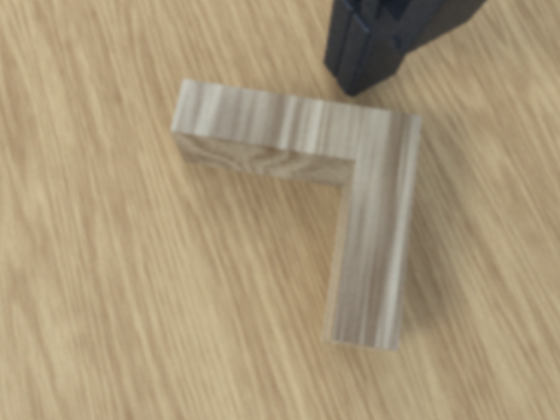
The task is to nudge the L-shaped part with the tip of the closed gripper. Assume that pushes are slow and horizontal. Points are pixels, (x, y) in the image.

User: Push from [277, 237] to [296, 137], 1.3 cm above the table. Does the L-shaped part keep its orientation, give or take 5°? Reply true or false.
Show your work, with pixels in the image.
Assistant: In the image, it goes mostly up.
The center of mass is at [323, 187].
The push's line passes left of the center of mass.
Pushing up, left of the center of mass, turns it clockwise.
Answer: false
